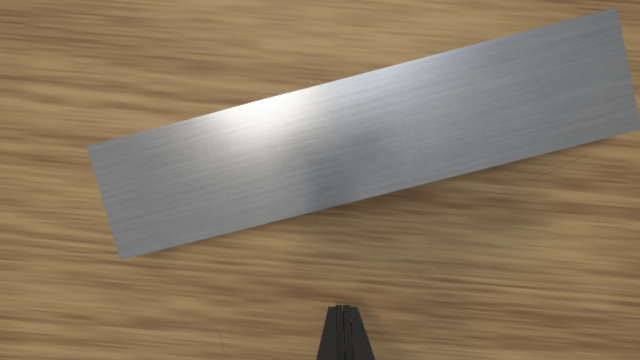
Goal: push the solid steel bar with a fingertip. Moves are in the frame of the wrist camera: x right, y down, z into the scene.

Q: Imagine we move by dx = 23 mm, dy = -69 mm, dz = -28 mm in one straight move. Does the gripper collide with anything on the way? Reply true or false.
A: false

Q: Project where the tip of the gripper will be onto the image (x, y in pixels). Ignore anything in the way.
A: (439, 74)

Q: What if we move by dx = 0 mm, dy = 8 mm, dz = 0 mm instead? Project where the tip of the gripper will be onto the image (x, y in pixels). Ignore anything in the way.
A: (342, 340)

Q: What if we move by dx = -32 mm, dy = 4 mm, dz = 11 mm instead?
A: (244, 316)

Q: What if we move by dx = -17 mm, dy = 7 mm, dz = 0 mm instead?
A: (289, 336)

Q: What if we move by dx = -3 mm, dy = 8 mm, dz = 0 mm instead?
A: (332, 341)

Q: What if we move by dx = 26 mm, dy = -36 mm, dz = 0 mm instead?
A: (425, 201)
